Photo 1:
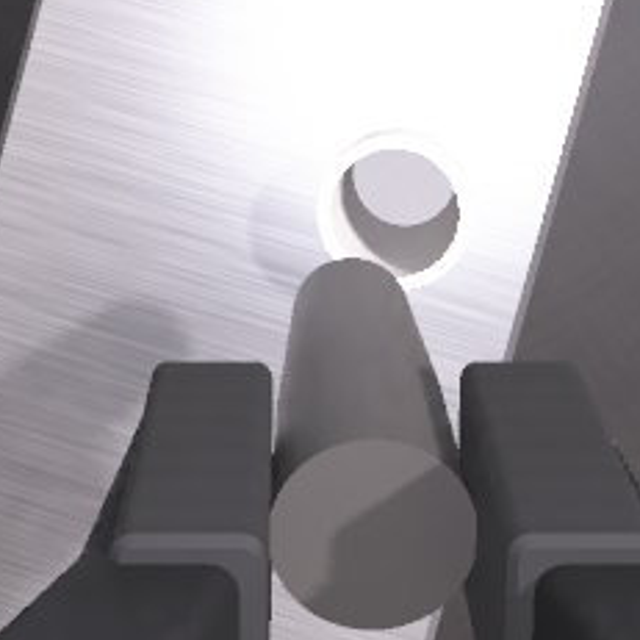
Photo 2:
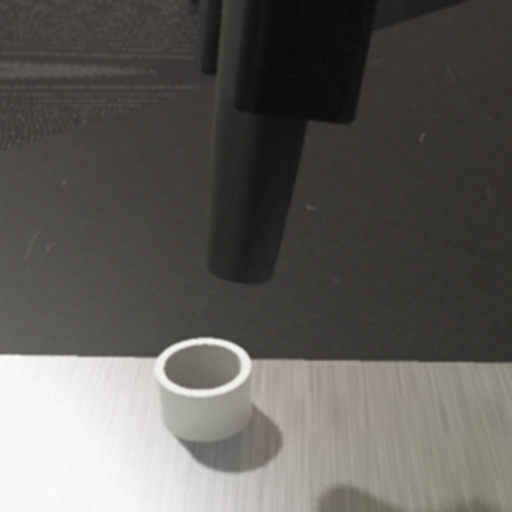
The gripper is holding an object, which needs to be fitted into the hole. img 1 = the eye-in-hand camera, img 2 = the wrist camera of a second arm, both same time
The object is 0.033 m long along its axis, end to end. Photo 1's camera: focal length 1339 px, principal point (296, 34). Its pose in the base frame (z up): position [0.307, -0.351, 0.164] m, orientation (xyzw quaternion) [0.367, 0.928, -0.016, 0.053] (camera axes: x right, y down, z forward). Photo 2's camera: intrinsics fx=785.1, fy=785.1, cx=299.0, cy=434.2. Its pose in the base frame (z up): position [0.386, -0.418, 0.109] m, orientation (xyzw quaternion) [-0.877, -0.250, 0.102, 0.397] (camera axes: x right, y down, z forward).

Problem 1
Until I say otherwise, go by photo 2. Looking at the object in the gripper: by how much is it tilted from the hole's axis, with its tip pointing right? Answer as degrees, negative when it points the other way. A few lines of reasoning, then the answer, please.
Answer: Tip at (239, 270)
20 mm back along its center line: (260, 122)
If it were straight, that would be at (234, 127)
The difference has a component of 26.4 px right
At about 7.95 px/mm, that's 26.4 / 7.95 = 3.3 mm
Its tail end leans asin(3.3 / 20) = 9° that way, so its tip points left
So: -9

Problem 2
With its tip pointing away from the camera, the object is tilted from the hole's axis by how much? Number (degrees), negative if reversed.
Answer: -8

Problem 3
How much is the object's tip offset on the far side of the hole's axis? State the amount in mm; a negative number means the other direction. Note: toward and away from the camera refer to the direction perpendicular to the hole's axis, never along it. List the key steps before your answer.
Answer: Tip at (239, 270), hole at (202, 366)
Gap along the axis ≈ 17.9 mm
Pushed straight in, it lands at (243, 371)
Its miss has a component of 7.6 px closer to the camera
Scale that way ≈ 3.83 px/mm
Offset = 7.6 / 3.83 = 2.0 mm
So: -2.0

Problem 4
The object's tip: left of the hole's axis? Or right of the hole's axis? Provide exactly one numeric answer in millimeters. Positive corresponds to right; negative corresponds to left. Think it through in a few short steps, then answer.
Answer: Tip at (239, 270), hole at (202, 366)
Gap along the axis ≈ 17.9 mm
Pushed straight in, it lands at (243, 371)
Its miss has a component of 39.9 px right
Scale that way ≈ 6.41 px/mm
Offset = 39.9 / 6.41 = 6.2 mm
So: 6.2
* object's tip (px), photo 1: (350, 312)
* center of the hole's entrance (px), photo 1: (394, 212)
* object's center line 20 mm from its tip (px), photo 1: (362, 428)
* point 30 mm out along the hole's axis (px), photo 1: (379, 270)
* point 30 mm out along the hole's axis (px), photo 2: (188, 182)
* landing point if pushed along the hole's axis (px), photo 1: (363, 272)
